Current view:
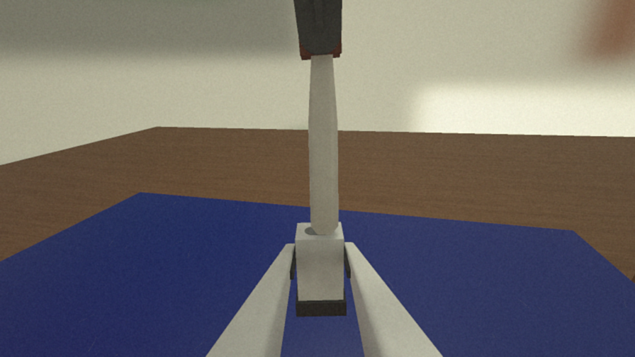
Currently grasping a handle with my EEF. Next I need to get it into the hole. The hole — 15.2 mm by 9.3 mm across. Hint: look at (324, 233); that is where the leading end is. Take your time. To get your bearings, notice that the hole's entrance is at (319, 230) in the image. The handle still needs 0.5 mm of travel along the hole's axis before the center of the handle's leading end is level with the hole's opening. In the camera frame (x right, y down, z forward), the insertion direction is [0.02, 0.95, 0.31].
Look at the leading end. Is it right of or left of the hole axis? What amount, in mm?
2.7 mm right

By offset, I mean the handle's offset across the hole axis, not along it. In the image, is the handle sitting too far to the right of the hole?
Yes

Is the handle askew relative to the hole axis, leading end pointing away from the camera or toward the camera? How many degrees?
9° toward

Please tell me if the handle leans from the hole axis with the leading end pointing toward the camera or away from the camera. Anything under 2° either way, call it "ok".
Toward

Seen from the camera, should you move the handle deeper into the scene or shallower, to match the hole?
Deeper

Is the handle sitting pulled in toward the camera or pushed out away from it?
Pulled in toward the camera, 3.7 mm.

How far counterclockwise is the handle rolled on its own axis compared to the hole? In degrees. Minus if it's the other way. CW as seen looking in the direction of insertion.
-1

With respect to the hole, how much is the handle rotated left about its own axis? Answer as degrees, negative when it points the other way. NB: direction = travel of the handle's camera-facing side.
1

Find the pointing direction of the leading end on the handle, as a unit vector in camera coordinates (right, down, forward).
[0.02, 0.99, 0.16]

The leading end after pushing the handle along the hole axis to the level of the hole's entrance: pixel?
(324, 234)

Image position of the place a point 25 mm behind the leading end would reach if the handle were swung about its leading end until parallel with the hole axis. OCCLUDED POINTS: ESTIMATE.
(323, 185)
